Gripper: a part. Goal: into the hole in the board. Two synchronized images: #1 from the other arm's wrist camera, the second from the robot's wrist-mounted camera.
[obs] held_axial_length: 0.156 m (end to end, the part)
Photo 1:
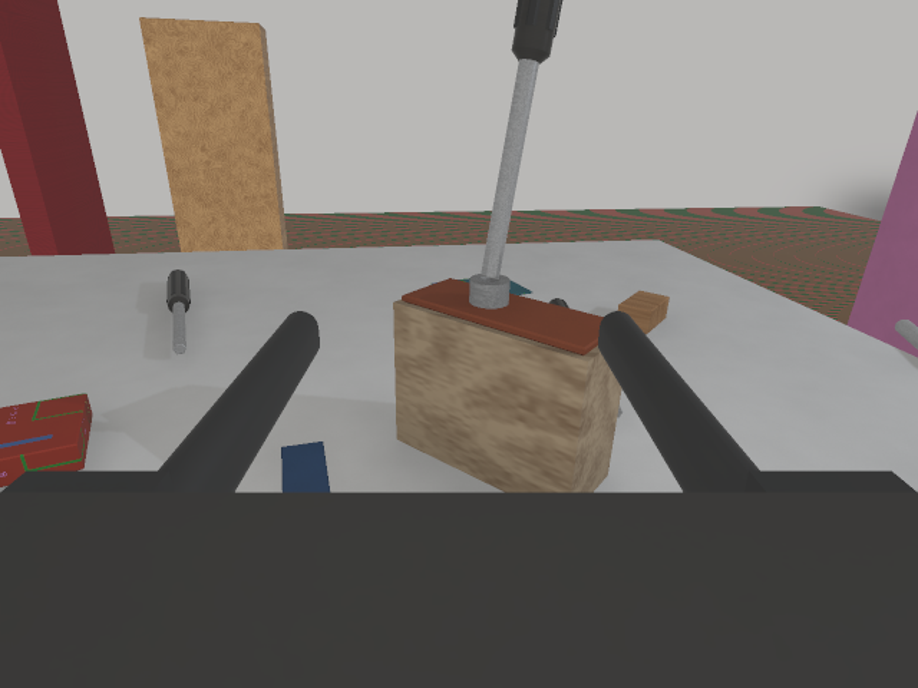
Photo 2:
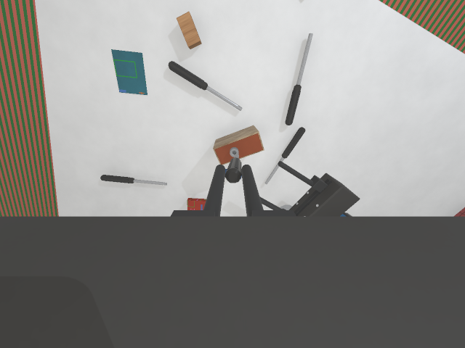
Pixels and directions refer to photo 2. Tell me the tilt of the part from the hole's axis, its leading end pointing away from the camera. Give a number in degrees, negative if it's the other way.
12.4
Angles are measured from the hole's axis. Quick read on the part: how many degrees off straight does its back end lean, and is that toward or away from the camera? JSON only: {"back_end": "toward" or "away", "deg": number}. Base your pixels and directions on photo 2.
{"back_end": "toward", "deg": 12.4}
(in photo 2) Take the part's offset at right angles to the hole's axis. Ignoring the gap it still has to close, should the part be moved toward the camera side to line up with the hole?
Yes
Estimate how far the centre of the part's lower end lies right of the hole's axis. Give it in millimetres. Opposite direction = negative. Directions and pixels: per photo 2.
4.3
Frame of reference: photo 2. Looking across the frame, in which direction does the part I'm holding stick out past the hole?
To the right.
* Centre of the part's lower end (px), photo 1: (489, 276)
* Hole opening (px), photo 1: (490, 279)
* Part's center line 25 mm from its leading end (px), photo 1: (501, 212)
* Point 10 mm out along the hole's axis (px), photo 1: (491, 255)
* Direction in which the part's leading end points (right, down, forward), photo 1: [-0.17, 0.96, 0.24]
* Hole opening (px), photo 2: (234, 152)
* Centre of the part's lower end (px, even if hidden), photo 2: (236, 155)
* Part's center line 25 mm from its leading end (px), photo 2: (236, 157)
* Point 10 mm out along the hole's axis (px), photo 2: (234, 154)
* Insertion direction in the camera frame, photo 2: [-0.02, -0.43, 0.90]
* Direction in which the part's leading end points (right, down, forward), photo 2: [0.04, -0.23, 0.97]
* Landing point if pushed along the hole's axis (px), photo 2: (236, 154)
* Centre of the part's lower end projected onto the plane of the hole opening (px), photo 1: (489, 283)
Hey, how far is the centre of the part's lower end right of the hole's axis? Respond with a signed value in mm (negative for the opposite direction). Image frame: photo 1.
-0.1
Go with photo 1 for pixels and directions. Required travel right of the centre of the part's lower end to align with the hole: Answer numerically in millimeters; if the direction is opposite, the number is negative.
0.1
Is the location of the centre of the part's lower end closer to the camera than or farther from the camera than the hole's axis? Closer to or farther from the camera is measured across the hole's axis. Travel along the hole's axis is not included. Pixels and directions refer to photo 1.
Closer
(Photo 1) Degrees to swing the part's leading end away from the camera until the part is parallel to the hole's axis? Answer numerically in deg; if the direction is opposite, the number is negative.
10.2
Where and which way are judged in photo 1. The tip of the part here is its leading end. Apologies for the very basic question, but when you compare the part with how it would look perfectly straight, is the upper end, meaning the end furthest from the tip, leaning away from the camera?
Yes
